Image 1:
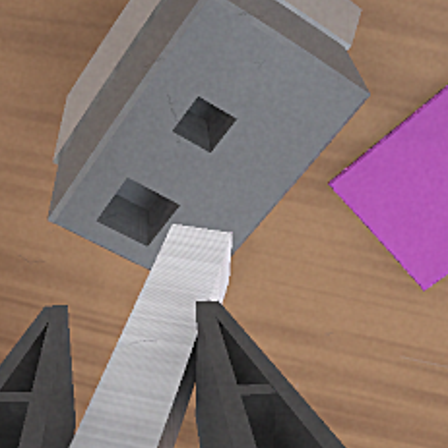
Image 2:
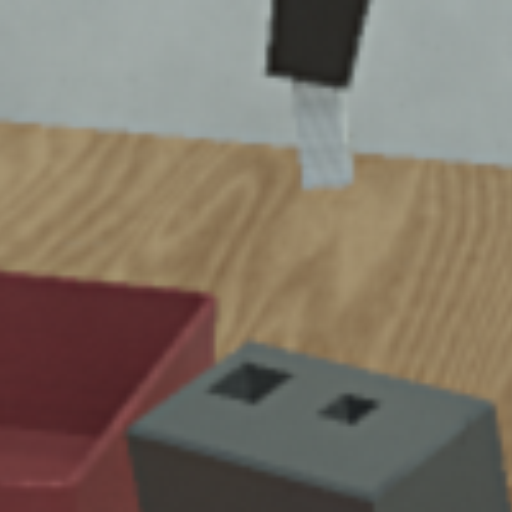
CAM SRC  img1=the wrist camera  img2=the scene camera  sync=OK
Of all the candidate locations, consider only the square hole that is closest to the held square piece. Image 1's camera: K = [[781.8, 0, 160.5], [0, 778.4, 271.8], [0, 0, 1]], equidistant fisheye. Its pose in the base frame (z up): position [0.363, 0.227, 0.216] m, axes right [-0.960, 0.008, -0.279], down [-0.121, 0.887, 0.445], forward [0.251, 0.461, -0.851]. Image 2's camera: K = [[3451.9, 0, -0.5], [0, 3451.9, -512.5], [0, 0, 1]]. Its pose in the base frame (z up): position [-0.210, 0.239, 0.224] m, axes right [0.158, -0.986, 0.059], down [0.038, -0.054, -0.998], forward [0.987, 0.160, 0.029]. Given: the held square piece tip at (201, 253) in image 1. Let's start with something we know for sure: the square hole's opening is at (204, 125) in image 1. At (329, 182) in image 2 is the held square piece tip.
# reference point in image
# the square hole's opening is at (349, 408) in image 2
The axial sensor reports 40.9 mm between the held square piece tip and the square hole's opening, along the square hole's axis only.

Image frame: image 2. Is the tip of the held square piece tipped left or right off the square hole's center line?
left
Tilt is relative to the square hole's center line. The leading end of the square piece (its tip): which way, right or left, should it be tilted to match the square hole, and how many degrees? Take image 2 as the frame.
Right, 3°
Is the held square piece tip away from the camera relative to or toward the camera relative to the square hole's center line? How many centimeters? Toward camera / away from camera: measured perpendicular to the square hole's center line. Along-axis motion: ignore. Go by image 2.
away, 0.2 cm
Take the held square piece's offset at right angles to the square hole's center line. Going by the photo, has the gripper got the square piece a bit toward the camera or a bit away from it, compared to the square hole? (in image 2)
A bit away from the camera, 2 mm.
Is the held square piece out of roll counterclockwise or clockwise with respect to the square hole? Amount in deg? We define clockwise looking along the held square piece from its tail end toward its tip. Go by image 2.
counterclockwise, 33 degrees
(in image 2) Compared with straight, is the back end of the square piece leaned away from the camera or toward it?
Away from the camera
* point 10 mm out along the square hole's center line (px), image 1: (207, 153)
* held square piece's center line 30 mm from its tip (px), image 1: (135, 421)
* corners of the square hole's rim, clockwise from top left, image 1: (198, 96), (237, 119), (210, 153), (171, 131)
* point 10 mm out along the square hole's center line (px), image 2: (339, 356)
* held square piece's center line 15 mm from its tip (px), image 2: (319, 94)
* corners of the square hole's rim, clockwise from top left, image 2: (315, 414), (344, 392), (382, 402), (353, 425)
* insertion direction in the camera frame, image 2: [0.18, 0.96, 0.22]
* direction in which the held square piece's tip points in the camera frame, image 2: [0.11, 0.99, -0.04]
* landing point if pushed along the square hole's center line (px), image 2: (366, 399)
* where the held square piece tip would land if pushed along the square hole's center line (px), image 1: (189, 110)
